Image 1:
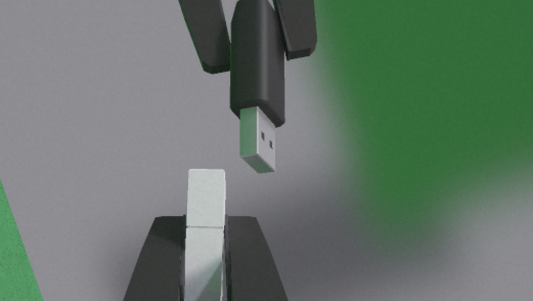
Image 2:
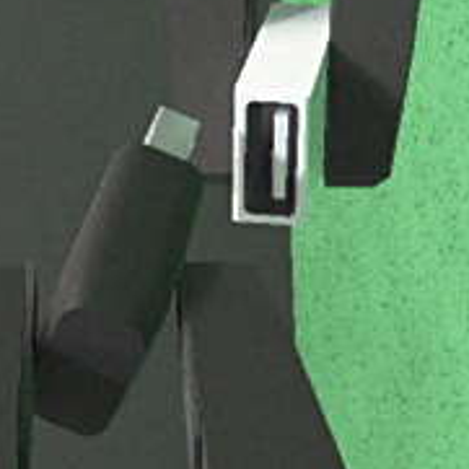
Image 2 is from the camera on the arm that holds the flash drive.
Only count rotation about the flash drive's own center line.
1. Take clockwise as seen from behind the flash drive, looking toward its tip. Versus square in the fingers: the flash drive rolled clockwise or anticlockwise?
clockwise
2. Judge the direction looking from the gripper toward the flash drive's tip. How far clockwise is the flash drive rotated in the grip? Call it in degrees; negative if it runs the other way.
21.9
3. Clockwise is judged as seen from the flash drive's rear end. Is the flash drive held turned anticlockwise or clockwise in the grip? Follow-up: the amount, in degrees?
21.9° clockwise
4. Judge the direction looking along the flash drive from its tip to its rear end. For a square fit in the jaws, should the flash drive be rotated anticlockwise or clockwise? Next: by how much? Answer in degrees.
21.9° clockwise
